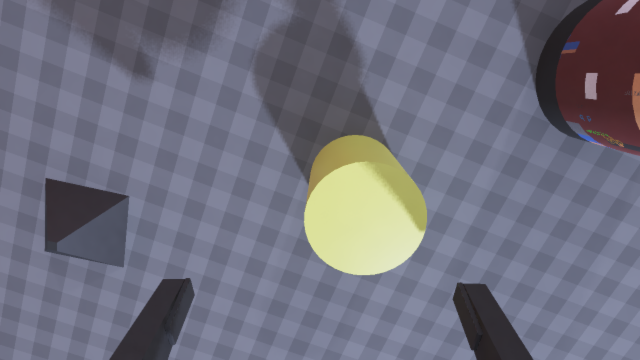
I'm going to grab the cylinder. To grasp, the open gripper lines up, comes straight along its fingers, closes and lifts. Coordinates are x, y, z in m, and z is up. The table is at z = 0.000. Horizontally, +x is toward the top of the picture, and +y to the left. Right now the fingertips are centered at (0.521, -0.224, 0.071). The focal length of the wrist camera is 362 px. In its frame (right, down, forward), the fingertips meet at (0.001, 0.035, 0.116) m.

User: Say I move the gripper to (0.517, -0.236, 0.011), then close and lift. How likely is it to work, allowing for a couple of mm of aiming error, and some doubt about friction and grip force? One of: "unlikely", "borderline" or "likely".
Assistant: unlikely

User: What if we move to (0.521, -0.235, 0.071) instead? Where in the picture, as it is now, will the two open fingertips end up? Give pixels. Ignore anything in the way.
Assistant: (226, 287) and (490, 291)

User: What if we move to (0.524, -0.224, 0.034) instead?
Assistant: (223, 228) and (425, 230)
